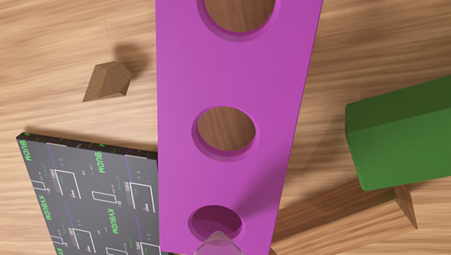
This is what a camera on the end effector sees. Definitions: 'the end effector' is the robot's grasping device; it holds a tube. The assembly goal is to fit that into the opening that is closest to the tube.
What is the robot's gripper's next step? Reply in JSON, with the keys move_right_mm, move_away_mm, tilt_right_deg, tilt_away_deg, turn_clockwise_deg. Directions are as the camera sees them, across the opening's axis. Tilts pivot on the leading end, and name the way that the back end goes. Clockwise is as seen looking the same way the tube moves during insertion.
{"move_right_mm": -1.4, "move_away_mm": 0.8, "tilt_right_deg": -5, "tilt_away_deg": 16, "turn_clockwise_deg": 0}
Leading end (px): (218, 235)
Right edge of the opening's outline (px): (241, 230)
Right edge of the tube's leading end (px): (224, 236)
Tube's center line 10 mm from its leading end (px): (218, 250)
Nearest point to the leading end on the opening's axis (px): (214, 236)
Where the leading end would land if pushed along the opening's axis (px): (219, 225)
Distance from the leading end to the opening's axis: 2 mm
